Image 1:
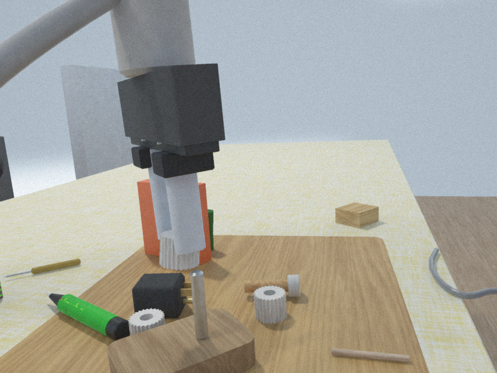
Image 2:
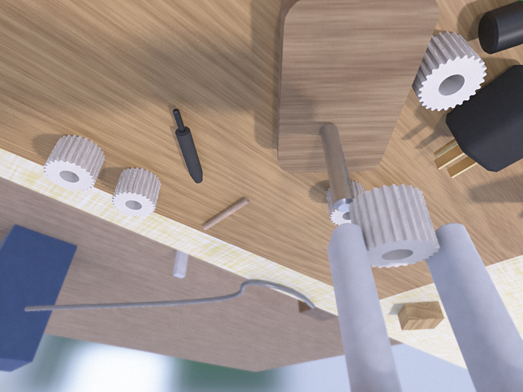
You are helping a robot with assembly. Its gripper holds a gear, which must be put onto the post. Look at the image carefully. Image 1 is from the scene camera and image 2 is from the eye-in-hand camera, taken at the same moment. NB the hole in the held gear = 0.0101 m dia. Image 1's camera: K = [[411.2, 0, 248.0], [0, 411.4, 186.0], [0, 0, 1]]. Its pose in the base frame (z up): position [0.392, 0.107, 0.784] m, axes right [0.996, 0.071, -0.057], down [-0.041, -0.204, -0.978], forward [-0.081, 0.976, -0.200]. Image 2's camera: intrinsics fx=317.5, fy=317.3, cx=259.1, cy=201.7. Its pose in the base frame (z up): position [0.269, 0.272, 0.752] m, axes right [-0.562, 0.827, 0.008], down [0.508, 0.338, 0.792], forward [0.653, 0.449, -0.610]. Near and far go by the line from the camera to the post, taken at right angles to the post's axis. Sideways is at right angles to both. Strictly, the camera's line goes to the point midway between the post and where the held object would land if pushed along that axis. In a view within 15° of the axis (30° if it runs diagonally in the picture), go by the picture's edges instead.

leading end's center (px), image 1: [179, 263]
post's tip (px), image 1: [196, 271]
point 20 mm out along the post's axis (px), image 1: [193, 242]
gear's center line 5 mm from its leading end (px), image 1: [179, 256]
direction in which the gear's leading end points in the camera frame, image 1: [-0.05, 0.99, 0.14]
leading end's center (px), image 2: [384, 203]
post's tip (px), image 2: [345, 208]
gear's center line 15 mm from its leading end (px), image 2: [393, 240]
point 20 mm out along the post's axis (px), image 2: [355, 252]
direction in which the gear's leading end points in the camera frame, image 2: [-0.01, -0.86, 0.51]
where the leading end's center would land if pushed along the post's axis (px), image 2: [382, 197]
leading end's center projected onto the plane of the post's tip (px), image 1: [179, 267]
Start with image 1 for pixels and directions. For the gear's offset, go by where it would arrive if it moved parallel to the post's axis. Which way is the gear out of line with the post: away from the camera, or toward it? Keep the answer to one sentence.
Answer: It is out of line away from the camera.
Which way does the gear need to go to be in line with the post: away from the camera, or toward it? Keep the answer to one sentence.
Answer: It needs to go toward the camera.
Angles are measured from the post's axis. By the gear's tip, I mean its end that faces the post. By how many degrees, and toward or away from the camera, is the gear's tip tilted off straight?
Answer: 2.3 degrees, toward the camera.
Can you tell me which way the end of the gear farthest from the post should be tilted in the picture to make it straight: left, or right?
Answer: Left
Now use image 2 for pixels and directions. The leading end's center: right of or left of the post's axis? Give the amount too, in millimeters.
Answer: 14.4 mm right
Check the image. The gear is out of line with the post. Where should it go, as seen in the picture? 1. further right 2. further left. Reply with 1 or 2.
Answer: 2
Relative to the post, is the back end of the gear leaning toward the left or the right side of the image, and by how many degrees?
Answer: Toward the left side, 2.6 degrees
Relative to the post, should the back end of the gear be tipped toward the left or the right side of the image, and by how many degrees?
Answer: Toward the right side, 2.6 degrees
